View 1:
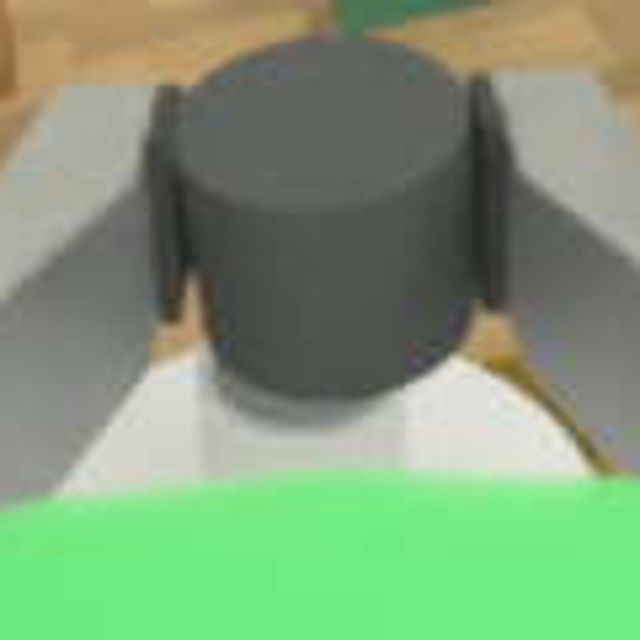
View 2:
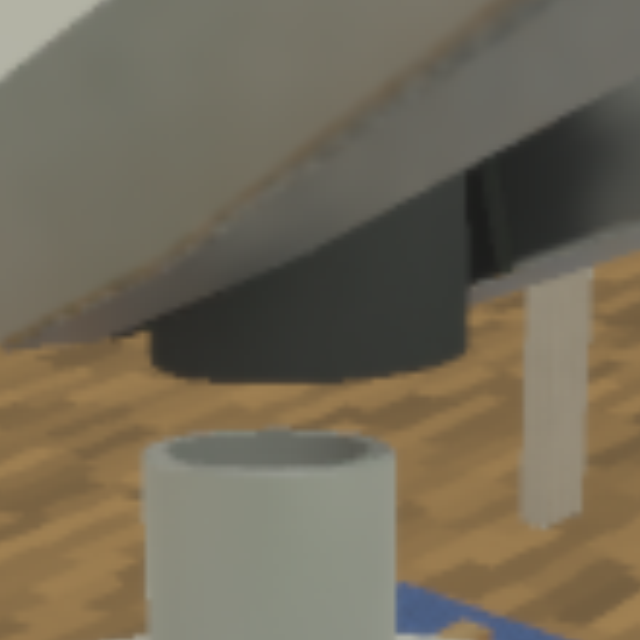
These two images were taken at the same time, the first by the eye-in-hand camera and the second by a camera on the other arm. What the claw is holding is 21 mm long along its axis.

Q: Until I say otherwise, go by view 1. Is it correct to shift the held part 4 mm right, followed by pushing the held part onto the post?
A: No. That move goes the wrong way. Swing the held part's rear end 3.4° right, pivoting on its leading end. Shift the held part 4 mm left. Then slide it straight on.
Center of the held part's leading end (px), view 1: (339, 308)
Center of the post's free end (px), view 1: (299, 363)
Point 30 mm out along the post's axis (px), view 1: (286, 94)
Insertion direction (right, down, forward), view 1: [0.02, 0.80, 0.59]
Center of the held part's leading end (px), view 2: (309, 355)
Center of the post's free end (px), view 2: (268, 448)
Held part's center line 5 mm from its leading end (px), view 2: (306, 289)
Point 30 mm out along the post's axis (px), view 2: (261, 37)
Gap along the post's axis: 7 mm
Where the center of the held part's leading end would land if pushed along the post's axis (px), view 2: (310, 443)
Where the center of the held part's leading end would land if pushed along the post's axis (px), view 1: (341, 364)

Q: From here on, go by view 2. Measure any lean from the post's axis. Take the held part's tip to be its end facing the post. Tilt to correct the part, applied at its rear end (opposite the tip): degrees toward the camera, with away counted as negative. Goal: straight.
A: -2.8°

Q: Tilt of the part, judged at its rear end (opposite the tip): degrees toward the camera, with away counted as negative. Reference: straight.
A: 2.8°
